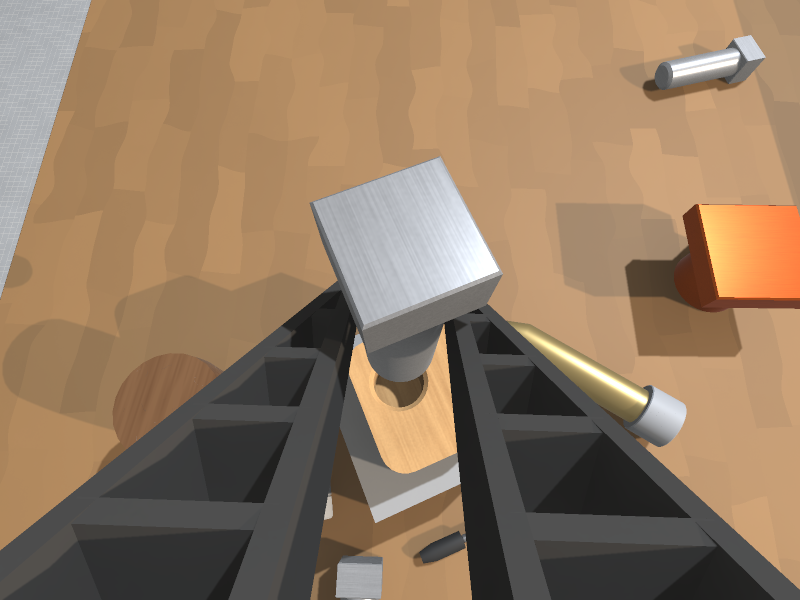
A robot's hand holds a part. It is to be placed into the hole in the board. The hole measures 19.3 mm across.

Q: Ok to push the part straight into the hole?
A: Yes. It's lined up and straight, so push it straight in.
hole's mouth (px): [398, 381]
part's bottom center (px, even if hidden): [399, 349]
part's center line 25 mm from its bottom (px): [400, 324]
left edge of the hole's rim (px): [373, 381]
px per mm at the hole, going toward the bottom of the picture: 2.6
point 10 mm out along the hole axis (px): [398, 376]
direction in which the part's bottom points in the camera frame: [-0.01, 0.33, 0.94]
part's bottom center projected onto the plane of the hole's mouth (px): [398, 380]
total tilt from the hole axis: 0 degrees
